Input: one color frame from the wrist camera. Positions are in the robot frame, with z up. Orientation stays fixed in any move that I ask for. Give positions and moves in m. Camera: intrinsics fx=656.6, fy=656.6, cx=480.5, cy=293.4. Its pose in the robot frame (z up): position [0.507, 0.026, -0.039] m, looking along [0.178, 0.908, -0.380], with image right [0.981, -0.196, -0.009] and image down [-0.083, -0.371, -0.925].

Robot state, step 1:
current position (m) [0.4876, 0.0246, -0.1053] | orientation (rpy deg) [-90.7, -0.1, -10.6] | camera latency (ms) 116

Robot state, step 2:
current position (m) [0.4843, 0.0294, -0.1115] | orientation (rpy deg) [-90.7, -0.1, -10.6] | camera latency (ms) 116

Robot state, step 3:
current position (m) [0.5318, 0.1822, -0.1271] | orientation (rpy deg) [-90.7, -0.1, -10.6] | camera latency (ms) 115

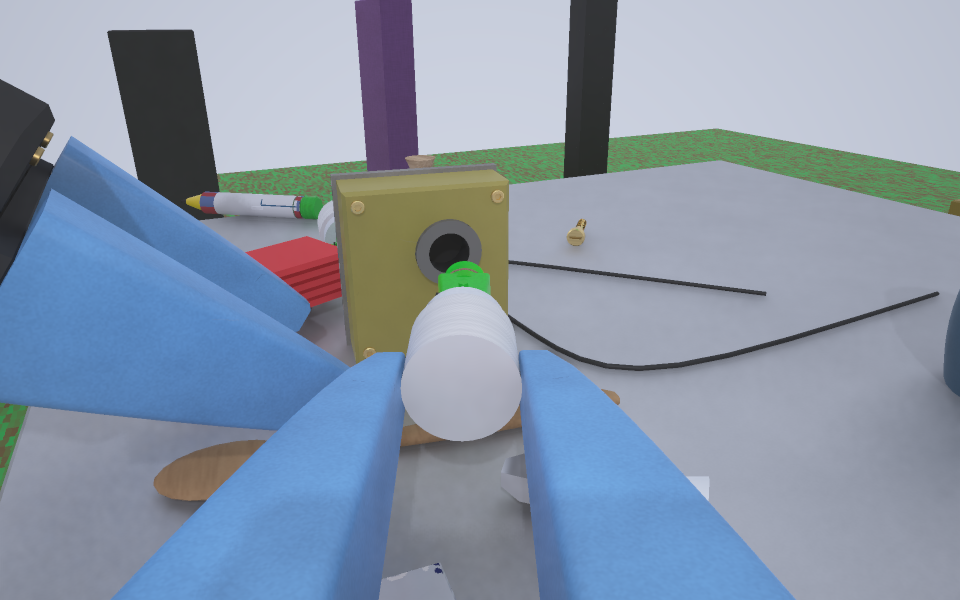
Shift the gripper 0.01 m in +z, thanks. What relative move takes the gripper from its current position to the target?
[0.0000, 0.0000, 0.0100]
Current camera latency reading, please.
115 ms
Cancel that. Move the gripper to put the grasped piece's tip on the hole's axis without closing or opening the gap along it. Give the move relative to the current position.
[0.0001, 0.0000, 0.0026]
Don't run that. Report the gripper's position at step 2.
[0.4843, 0.0294, -0.1115]
